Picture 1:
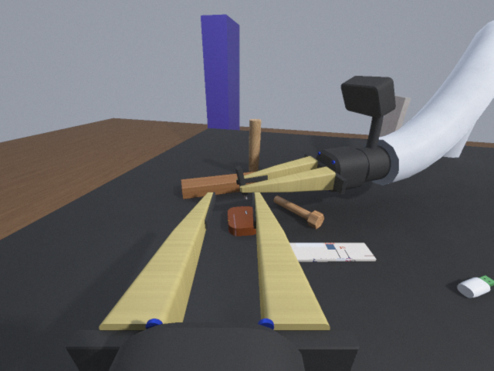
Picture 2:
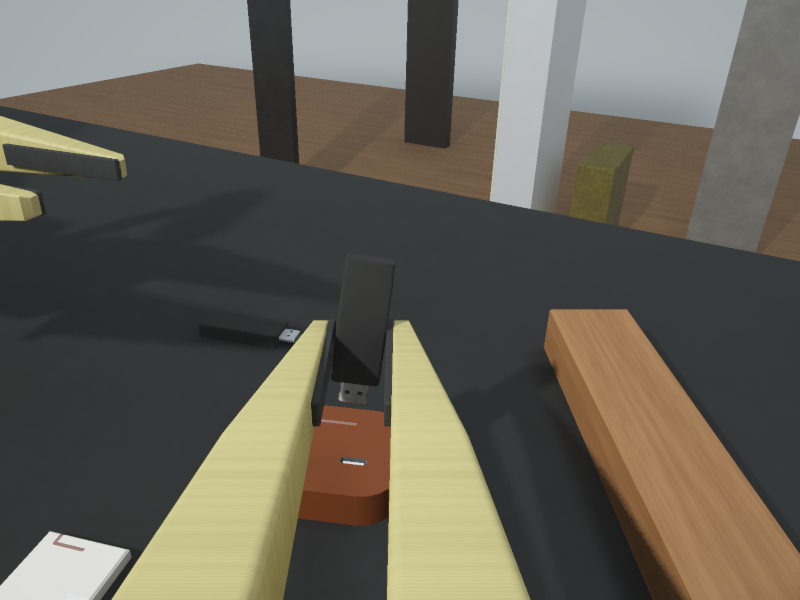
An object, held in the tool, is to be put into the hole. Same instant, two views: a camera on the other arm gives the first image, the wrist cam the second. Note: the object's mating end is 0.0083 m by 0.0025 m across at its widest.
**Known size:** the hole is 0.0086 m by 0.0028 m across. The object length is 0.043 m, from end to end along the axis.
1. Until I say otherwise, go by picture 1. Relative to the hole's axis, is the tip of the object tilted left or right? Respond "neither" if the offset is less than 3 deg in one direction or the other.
right
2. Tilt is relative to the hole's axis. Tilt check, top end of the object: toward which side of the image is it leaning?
Left
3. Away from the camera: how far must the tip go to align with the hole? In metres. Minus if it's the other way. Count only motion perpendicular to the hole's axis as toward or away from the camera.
0.000
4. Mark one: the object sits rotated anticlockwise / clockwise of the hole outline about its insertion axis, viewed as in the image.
anticlockwise
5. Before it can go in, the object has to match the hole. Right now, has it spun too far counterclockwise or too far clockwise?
counterclockwise
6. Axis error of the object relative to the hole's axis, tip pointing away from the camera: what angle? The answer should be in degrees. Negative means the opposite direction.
-3.4
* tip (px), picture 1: [245, 198]
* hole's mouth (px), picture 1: [246, 212]
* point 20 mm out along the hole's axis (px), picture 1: [246, 199]
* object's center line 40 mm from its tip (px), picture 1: [239, 170]
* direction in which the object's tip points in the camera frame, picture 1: [0.21, 0.90, 0.39]
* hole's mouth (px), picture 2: [353, 461]
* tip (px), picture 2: [352, 401]
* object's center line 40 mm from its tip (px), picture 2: [369, 270]
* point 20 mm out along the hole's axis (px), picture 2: [352, 410]
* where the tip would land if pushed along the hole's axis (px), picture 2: [353, 459]
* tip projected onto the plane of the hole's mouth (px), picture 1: [245, 212]
